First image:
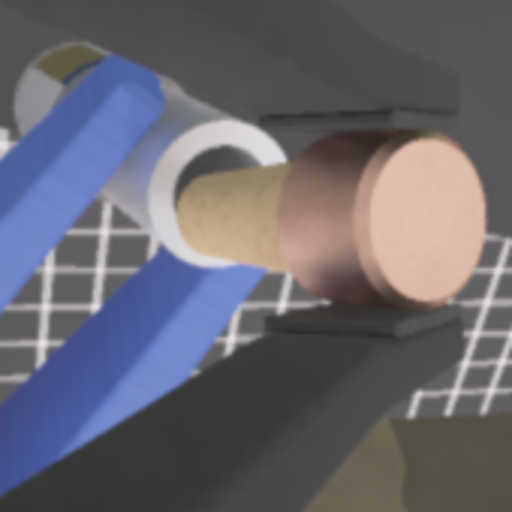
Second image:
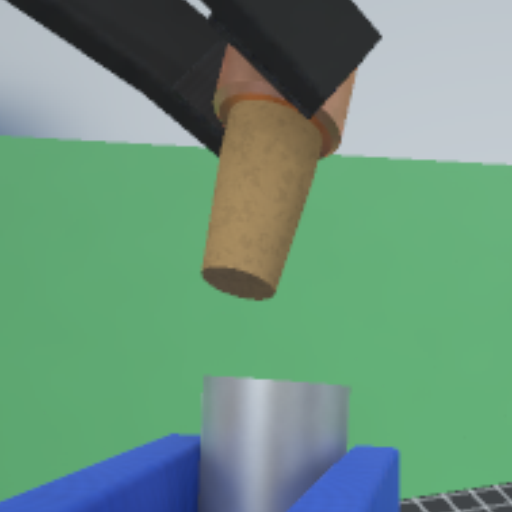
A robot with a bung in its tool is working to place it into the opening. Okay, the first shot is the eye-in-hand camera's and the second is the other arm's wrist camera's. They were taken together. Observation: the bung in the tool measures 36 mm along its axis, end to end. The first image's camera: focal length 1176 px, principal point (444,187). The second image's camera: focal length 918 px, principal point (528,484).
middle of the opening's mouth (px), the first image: (222,194)
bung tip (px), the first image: (211,215)
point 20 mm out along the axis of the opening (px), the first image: (284,234)
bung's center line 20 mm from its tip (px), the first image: (321,217)
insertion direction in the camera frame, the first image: [-0.50, -0.21, 0.84]
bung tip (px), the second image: (238,283)
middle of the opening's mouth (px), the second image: (278,381)
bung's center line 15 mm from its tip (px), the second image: (263,180)
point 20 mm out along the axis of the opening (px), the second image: (285,228)
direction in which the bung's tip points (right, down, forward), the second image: [-0.15, 0.96, -0.23]
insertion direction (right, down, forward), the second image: [-0.07, 0.99, 0.08]
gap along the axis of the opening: 12.1 mm
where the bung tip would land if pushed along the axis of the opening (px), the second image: (234,377)
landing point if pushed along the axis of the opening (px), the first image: (178,192)
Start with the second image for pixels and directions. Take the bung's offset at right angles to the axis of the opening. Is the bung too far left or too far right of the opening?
left
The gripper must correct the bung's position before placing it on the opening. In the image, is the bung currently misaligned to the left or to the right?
To the left
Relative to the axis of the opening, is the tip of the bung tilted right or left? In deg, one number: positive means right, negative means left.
-9.8
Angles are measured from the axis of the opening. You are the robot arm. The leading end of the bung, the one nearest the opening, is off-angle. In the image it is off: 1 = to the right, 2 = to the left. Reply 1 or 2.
2
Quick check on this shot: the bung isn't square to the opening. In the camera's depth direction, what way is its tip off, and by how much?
Toward the camera, 15.9°
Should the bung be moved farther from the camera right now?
Yes
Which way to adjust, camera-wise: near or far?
Far.
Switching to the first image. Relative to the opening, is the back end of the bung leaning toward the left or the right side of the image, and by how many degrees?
Toward the right side, 15.2 degrees
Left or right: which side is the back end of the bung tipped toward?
Right
